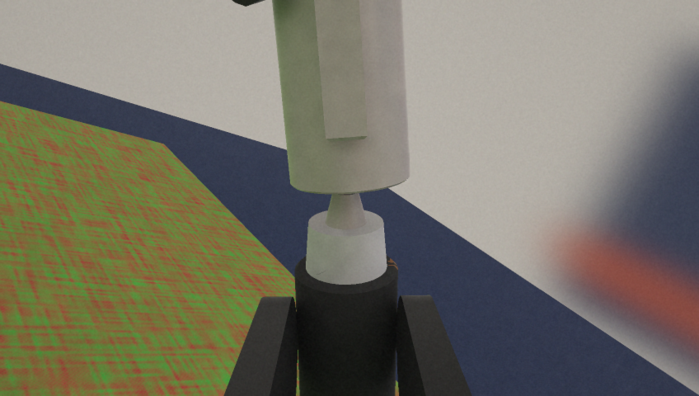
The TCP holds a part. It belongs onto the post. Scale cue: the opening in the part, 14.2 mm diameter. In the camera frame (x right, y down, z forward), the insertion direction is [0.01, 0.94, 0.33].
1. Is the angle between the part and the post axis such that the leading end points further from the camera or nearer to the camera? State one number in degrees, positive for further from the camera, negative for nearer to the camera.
-4
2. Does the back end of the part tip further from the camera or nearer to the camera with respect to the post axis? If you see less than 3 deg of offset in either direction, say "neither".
Further
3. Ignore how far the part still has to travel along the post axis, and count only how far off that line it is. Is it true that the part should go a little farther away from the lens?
Yes
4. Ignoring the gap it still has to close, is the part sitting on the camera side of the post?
Yes
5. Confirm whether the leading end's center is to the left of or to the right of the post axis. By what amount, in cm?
Right, 0.07 cm
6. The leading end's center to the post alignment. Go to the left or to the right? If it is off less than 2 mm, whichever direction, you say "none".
none
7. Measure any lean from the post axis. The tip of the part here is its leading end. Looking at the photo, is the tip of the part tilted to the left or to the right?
To the right.
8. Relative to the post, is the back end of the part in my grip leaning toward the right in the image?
No
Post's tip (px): [345, 191]
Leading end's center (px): [350, 179]
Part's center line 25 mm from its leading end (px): [337, 5]
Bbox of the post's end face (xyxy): [333, 187, 358, 195]
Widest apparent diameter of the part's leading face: 120 px
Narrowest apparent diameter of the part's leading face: 28 px
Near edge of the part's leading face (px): [350, 194]
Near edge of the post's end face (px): [345, 195]
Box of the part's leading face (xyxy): [290, 165, 410, 194]
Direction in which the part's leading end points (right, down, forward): [0.07, 0.96, 0.26]
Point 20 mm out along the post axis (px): [344, 59]
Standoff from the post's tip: 0.25 cm
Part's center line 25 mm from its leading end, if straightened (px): [349, 4]
